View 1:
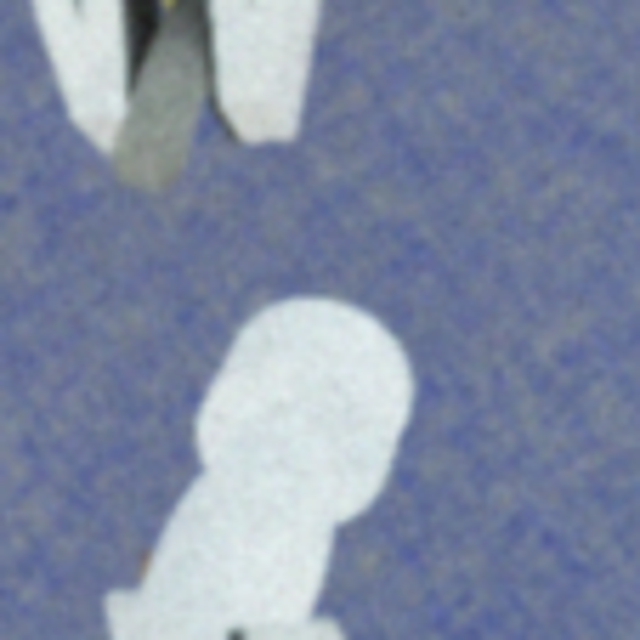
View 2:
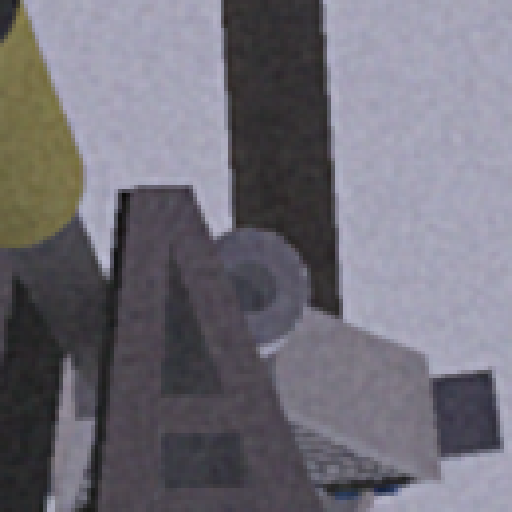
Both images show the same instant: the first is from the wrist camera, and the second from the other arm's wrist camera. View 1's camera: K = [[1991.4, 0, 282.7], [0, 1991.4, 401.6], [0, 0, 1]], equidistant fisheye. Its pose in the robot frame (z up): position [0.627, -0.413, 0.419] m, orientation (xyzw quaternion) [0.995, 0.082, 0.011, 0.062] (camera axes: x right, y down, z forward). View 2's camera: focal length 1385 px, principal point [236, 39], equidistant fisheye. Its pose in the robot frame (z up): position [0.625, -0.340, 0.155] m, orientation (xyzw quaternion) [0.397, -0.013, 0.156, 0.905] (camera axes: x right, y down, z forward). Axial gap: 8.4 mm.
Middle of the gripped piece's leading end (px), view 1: [321, 378]
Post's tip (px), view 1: [147, 158]
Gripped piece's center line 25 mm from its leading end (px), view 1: [233, 582]
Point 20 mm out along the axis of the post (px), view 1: [116, 251]
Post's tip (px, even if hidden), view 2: [135, 411]
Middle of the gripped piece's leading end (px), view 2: [250, 287]
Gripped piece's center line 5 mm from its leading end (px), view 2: [242, 297]
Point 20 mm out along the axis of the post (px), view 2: [157, 453]
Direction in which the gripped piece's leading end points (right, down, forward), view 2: [0.16, -0.39, -0.91]
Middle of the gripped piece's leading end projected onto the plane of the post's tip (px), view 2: [246, 260]
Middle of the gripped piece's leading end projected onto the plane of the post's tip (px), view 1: [323, 333]
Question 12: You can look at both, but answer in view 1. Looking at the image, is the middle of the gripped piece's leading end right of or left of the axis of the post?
Right
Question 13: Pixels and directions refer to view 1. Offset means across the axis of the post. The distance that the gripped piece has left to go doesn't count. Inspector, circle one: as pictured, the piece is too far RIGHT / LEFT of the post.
Right
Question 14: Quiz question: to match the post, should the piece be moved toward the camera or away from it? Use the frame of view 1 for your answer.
Toward it
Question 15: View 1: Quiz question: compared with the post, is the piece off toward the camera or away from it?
Away from it
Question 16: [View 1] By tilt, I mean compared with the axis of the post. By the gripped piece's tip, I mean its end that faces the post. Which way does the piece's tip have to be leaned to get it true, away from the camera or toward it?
Away
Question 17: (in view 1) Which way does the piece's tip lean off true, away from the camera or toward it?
Toward
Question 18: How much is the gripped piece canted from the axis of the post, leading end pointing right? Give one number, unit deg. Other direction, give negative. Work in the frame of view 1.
+9.9
